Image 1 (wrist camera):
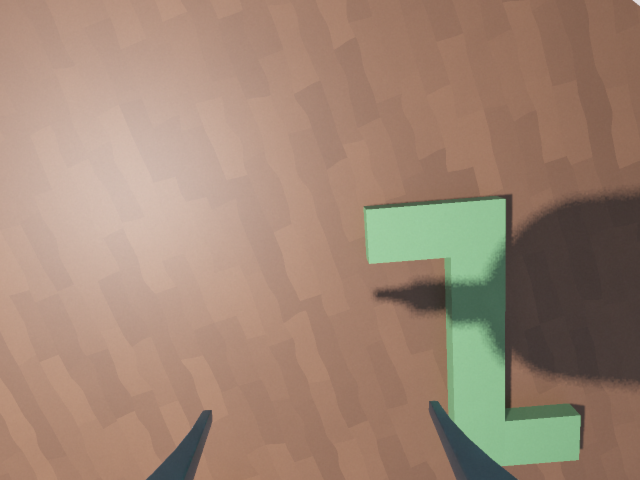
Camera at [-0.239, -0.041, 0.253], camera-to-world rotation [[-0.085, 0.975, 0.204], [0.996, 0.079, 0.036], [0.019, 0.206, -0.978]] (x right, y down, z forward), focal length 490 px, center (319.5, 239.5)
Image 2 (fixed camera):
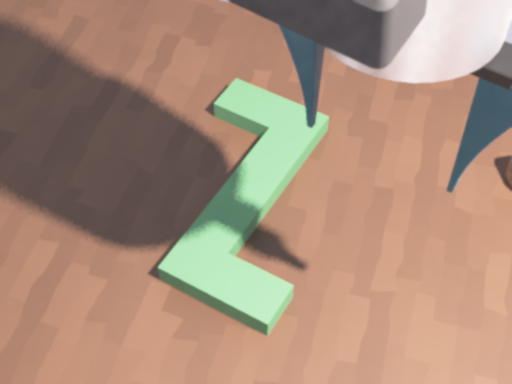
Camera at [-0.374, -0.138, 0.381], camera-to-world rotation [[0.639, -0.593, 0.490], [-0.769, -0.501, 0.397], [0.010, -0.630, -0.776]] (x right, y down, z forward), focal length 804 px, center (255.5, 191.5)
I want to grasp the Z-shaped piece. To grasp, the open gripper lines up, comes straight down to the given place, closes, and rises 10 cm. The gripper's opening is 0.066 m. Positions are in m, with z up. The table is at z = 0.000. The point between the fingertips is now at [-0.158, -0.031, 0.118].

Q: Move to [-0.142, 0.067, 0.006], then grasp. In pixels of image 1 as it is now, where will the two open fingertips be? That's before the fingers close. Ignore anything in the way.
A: [434, 337] and [556, 333]

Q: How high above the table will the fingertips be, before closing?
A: 0.006 m

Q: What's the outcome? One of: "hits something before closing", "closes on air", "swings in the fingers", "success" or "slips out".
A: success
